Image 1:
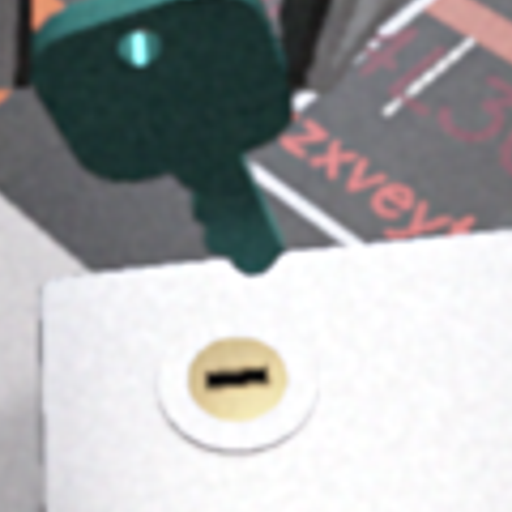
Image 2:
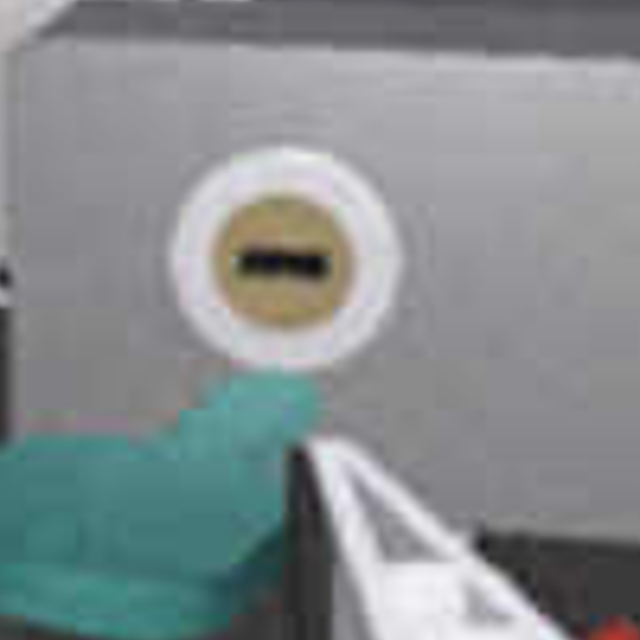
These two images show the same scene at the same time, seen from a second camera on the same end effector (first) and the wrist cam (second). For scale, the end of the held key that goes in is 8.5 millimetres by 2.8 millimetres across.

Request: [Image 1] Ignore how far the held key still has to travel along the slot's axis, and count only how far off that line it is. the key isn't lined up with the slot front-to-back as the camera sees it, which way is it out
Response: forward, toward the camera

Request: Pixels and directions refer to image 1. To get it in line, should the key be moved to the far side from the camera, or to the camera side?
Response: To the far side from the camera, 1.4 mm.

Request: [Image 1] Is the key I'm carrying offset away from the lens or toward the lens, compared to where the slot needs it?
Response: It's offset toward the lens.

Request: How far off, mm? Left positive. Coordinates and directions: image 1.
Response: -3.1 mm

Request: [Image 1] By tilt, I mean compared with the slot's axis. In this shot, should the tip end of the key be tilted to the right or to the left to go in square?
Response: It should be tilted to the left.

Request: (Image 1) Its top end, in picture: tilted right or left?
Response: left

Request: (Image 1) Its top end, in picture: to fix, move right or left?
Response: right

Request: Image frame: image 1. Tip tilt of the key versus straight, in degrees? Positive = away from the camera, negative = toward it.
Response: -2°
